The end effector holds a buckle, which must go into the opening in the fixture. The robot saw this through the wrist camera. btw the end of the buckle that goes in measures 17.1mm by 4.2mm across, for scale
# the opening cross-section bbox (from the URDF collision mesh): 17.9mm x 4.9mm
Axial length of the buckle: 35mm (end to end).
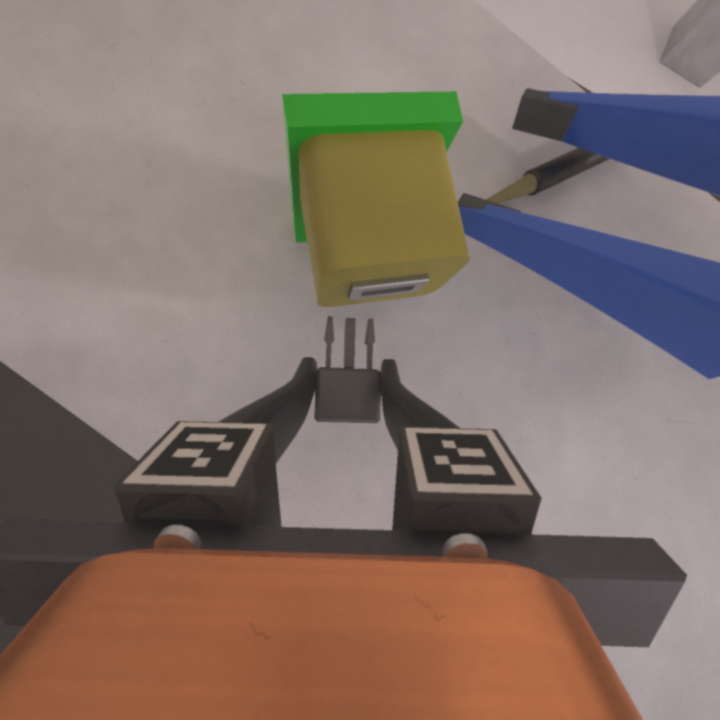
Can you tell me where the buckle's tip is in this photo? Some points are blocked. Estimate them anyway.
[350, 319]
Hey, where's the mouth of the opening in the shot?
[387, 290]
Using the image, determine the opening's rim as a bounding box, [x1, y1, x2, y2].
[359, 285, 416, 296]
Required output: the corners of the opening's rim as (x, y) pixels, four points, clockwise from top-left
[361, 291], [416, 285], [411, 290], [359, 296]
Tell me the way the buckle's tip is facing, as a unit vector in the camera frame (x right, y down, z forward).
[0.03, -0.98, 0.19]
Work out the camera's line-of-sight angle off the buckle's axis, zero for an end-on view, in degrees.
72
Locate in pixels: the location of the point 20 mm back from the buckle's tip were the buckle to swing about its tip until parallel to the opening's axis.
[360, 377]
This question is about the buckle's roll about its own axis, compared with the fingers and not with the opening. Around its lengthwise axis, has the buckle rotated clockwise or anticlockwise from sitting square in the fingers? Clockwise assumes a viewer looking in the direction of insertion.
Clockwise
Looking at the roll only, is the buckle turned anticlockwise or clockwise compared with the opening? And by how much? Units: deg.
3 deg anticlockwise
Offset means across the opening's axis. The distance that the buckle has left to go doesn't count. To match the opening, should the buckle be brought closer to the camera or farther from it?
Closer
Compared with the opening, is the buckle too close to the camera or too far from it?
Too far
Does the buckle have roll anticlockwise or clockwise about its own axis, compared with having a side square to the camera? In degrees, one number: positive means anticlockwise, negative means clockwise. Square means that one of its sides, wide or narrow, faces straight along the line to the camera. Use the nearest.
-4
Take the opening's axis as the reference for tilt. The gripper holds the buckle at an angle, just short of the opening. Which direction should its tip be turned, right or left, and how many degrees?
Left, 11 degrees
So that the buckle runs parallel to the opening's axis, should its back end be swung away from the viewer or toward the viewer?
Away
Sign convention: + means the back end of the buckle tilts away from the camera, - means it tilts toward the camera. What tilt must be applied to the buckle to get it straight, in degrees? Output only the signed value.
+6
